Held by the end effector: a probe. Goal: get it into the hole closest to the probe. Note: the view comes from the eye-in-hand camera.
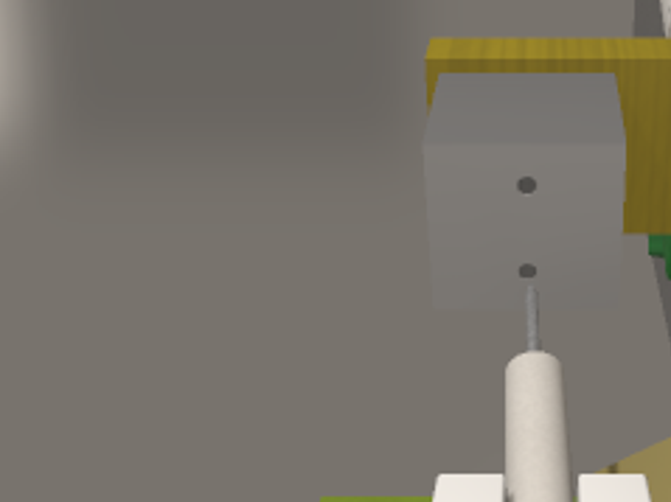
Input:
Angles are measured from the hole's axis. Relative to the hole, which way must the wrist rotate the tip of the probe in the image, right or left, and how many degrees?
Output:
Right, 2 degrees
